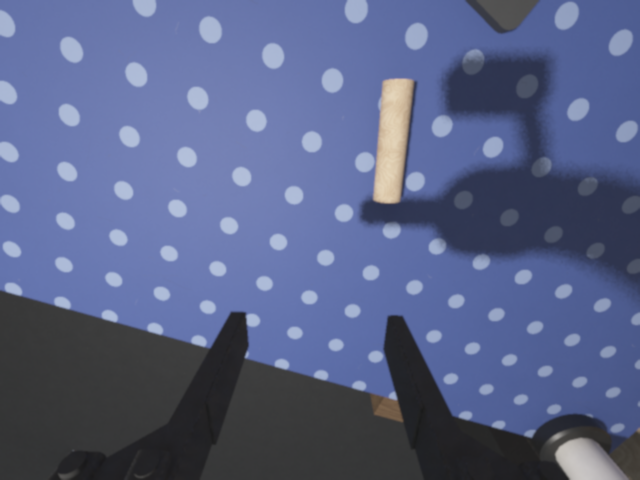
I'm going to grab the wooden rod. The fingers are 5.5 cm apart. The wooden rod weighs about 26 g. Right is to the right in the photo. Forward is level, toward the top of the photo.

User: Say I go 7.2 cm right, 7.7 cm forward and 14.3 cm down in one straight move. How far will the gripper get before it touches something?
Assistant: All the way
